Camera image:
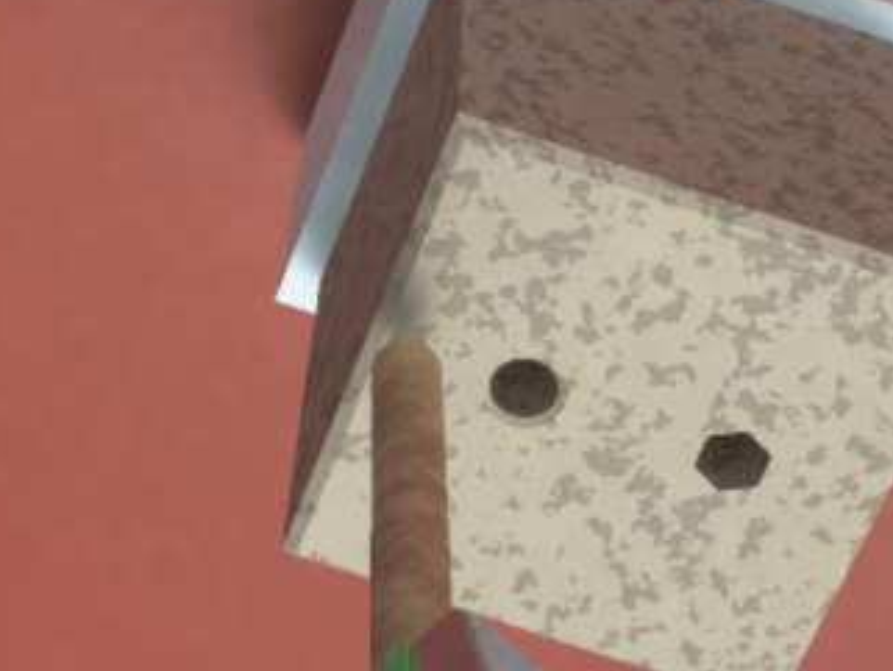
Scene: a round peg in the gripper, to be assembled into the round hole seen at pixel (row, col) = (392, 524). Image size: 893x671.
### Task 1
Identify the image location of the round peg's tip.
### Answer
(406, 348)
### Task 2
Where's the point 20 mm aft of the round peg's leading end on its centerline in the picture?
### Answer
(409, 505)
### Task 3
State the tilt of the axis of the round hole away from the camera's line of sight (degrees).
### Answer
35
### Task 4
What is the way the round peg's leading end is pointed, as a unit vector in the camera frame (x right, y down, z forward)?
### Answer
[0.04, -0.31, 0.95]
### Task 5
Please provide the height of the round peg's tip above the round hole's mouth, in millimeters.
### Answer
2.5
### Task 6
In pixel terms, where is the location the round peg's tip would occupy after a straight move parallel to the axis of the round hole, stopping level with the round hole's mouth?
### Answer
(407, 329)
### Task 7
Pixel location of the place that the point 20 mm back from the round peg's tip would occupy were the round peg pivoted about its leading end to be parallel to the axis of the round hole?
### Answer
(393, 519)
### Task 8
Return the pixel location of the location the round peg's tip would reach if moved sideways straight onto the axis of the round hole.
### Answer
(524, 412)
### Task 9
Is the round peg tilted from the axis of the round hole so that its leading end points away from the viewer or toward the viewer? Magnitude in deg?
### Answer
3 degrees away
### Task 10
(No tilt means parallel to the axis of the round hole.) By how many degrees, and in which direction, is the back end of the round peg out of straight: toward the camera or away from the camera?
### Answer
3°, toward the camera
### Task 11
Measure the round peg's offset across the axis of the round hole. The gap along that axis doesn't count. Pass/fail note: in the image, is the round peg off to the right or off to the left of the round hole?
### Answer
Off to the left
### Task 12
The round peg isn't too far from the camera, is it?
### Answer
No, it isn't.
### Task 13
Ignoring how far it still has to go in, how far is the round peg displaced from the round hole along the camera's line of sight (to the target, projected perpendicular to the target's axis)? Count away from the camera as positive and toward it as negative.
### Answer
-5.2 mm
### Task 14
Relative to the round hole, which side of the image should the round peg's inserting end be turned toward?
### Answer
Right
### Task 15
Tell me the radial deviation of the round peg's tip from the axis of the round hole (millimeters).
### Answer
10.4
